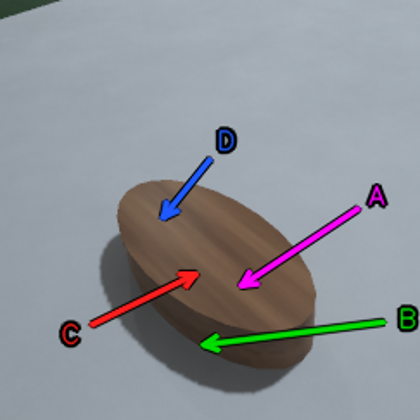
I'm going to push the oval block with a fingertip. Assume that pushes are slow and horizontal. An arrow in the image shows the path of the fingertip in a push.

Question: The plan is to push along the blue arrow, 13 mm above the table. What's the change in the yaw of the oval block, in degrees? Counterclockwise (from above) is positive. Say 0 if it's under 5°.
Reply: 18
